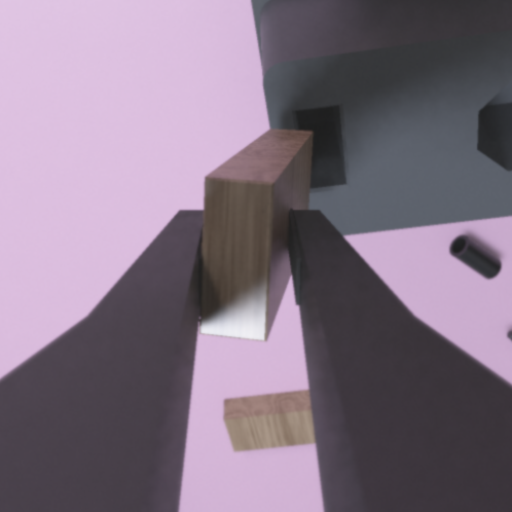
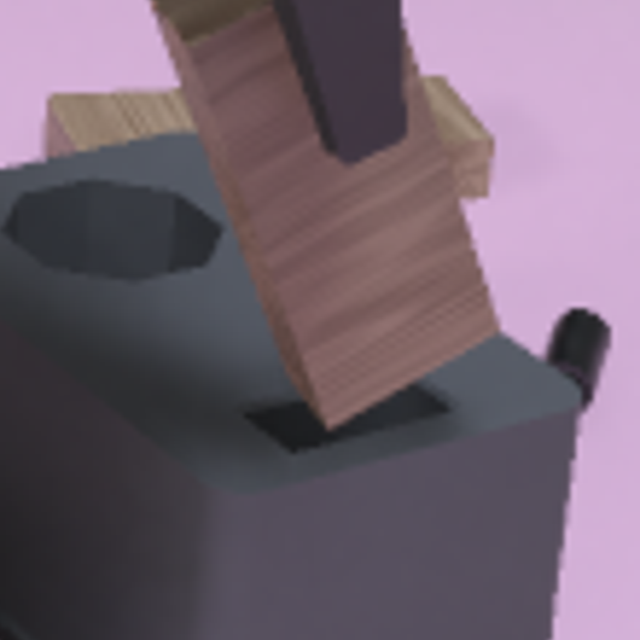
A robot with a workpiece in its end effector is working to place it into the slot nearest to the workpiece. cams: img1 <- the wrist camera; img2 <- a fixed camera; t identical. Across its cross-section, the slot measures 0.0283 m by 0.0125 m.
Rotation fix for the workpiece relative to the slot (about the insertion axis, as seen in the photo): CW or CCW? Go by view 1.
CCW

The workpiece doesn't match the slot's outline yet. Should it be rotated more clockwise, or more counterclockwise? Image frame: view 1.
It should be rotated more counterclockwise.

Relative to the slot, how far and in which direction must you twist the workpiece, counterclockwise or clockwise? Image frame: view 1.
Twist it 9° counterclockwise.

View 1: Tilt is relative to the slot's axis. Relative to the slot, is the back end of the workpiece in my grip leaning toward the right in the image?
No

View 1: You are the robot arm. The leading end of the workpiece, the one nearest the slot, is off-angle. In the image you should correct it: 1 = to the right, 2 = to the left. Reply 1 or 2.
2

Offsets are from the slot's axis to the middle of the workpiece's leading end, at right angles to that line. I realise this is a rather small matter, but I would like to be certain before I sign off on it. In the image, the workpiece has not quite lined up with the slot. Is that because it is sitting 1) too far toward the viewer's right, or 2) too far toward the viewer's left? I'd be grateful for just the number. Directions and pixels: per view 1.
2

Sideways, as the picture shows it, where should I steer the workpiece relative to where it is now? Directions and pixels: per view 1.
Further right

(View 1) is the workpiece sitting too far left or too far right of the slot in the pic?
too far left

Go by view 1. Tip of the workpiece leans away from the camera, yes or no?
Yes

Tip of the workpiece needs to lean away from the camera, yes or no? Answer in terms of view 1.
No
